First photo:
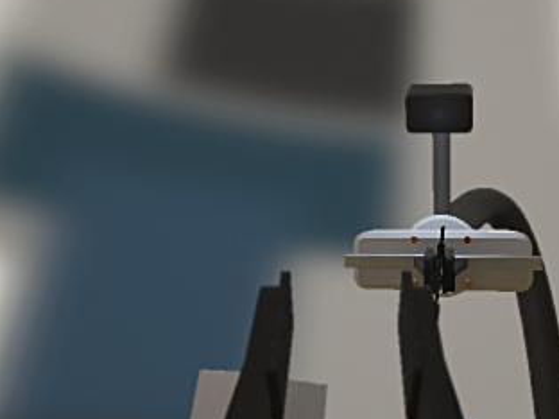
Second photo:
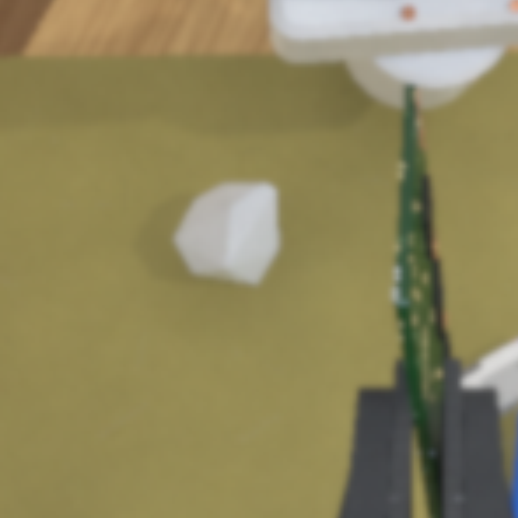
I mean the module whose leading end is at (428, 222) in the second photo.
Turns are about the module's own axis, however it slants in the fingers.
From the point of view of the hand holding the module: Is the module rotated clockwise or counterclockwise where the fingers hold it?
Counterclockwise

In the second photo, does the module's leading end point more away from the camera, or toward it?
Away

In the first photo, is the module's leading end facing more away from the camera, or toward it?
Toward
